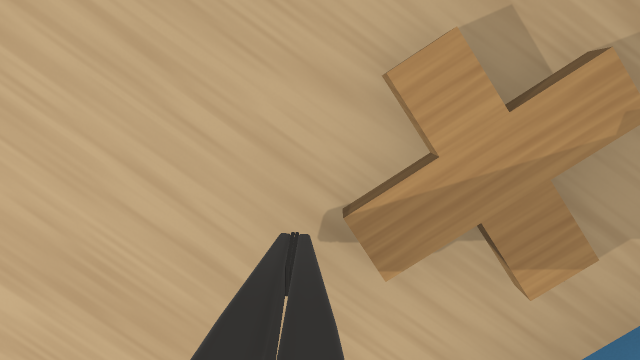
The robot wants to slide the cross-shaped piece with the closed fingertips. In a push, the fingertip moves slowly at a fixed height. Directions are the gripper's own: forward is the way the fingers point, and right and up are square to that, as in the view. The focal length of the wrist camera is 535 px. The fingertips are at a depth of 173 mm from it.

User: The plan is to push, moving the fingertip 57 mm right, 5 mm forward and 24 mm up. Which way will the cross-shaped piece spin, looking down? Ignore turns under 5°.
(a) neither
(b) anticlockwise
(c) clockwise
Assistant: a

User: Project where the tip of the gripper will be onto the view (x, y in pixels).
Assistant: (477, 178)
